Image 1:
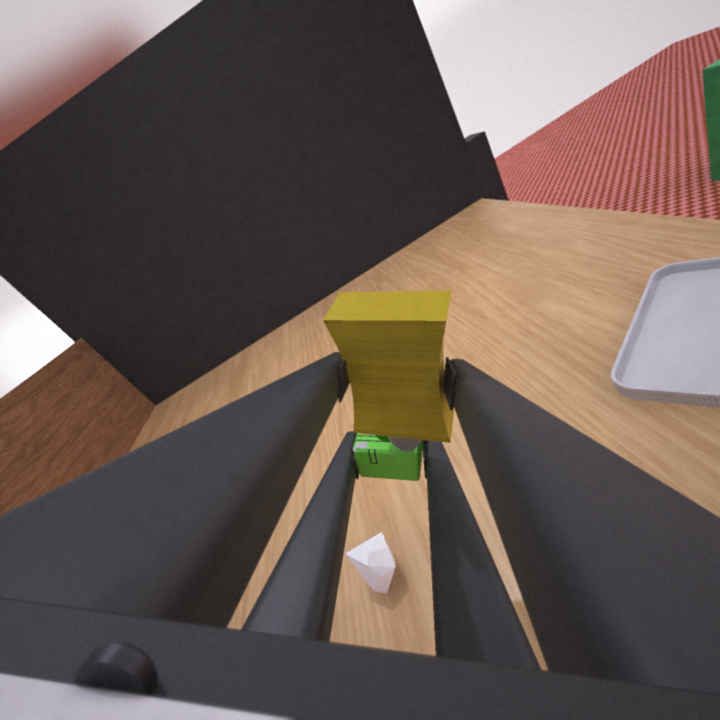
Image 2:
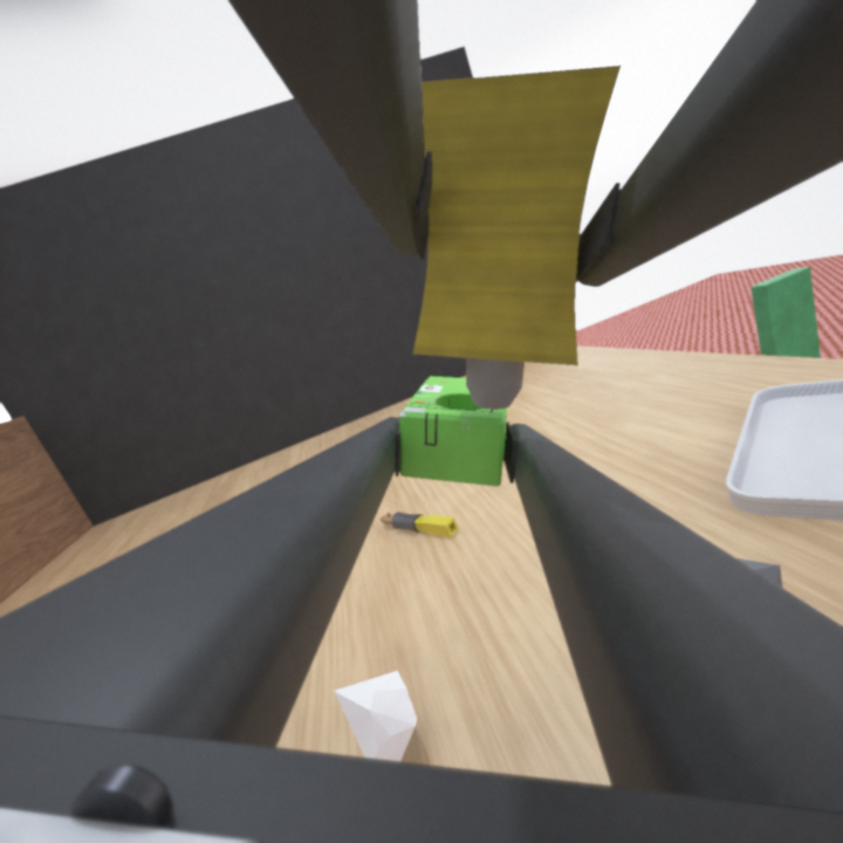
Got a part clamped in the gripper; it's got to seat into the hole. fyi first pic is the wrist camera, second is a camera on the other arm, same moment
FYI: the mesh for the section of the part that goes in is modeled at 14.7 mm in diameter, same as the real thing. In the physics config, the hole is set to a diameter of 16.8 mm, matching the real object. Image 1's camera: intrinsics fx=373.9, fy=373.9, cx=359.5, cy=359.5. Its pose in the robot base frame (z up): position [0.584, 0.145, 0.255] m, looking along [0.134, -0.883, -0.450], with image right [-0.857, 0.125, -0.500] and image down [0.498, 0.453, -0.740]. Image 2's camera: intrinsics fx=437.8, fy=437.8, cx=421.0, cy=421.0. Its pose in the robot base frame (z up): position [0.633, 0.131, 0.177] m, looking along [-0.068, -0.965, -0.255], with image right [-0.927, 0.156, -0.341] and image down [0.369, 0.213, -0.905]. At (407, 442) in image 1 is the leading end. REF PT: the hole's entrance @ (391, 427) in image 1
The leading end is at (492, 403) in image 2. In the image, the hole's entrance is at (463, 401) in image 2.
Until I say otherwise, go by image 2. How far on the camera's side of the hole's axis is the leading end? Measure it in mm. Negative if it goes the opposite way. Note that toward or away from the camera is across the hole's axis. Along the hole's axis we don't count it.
11.8
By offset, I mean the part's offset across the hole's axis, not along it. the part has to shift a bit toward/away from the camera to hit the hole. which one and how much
away, 11.8 mm
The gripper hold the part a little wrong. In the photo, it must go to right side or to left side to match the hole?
Left side
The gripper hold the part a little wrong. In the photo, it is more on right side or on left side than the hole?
Right side
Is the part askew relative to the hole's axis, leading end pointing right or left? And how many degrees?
0.2 degrees left
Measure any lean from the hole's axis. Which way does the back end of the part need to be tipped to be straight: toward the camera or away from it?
The back end needs to be tipped away from the camera.
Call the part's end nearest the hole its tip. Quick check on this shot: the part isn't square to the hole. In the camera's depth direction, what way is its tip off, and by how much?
Away from the camera, 1.9°
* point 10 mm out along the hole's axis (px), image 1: (389, 412)
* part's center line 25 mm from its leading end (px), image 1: (401, 401)
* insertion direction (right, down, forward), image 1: [0.17, 0.80, 0.58]
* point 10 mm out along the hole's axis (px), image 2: (464, 368)
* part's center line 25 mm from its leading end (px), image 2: (499, 307)
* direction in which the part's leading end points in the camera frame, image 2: [-0.01, 0.93, 0.38]
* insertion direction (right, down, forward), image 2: [-0.01, 0.94, 0.34]
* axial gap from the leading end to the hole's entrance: 3.5 mm
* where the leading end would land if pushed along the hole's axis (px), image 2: (491, 415)
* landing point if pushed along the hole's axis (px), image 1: (407, 447)
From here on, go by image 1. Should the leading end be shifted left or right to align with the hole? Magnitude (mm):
5.9 mm left
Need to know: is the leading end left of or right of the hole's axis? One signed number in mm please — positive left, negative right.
-5.9
